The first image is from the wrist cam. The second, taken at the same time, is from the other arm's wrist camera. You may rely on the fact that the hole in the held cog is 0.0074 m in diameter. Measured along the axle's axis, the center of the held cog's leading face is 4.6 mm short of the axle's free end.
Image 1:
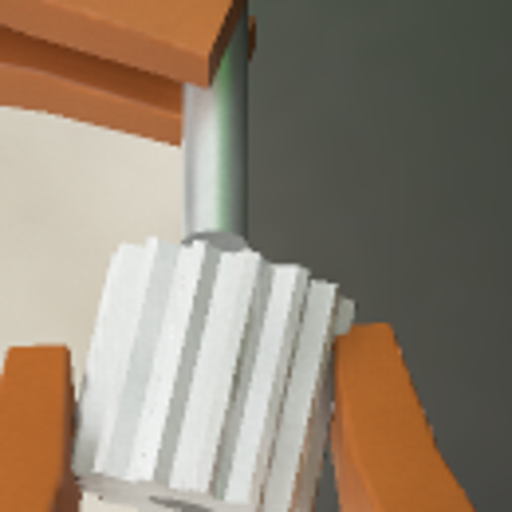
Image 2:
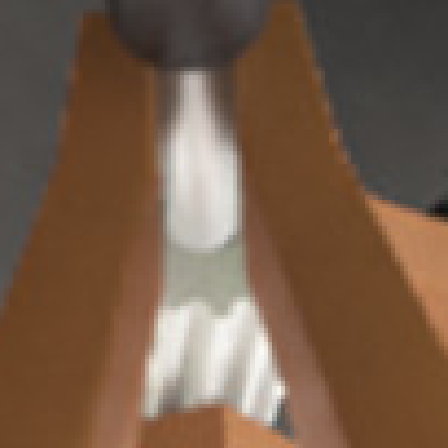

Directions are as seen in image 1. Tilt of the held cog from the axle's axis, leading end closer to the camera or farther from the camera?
closer

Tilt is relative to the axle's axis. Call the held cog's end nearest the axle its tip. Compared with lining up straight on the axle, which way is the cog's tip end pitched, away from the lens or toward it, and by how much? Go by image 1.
Toward the lens, 11.3°

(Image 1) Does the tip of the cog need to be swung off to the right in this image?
No.

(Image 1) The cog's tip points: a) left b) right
b

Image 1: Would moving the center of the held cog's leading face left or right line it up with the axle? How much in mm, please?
left, 2.1 mm

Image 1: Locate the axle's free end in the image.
[214, 246]

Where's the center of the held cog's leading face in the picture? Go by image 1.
[234, 283]

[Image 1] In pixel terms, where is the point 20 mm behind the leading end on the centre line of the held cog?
[192, 468]

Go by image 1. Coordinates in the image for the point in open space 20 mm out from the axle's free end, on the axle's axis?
[212, 422]

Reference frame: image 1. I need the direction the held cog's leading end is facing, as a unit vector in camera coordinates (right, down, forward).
[0.21, -0.96, 0.21]

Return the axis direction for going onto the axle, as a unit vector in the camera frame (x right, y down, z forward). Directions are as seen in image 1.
[0.00, -0.92, 0.40]

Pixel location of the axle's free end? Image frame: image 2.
[201, 220]

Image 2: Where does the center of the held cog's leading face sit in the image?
[206, 223]

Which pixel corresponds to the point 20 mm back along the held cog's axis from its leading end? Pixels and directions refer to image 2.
[180, 342]

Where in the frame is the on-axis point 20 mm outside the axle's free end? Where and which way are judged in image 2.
[207, 308]

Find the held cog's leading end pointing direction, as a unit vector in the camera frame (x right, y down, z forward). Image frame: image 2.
[0.14, -0.71, -0.69]

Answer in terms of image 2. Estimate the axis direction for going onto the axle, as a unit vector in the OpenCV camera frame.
[-0.04, -0.54, -0.84]

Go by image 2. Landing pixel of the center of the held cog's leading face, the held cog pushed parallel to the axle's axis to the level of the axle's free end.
[205, 202]

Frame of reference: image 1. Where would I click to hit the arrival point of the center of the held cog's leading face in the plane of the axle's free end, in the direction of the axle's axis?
[234, 244]
